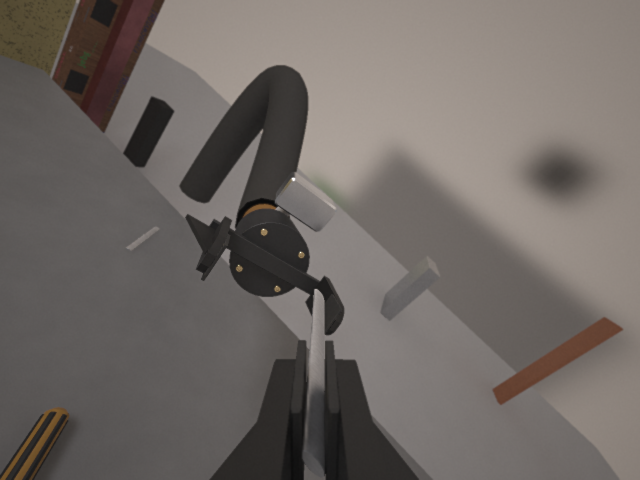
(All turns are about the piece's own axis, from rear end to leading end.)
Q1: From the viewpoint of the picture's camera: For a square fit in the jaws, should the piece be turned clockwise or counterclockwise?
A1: Clockwise
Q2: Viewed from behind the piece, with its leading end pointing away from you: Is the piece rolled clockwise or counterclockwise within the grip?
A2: Counterclockwise
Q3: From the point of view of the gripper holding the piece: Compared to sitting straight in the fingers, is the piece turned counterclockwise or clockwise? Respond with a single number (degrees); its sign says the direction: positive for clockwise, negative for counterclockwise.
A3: -32
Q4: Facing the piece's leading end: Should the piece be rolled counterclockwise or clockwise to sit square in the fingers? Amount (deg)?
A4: Counterclockwise, 32 deg
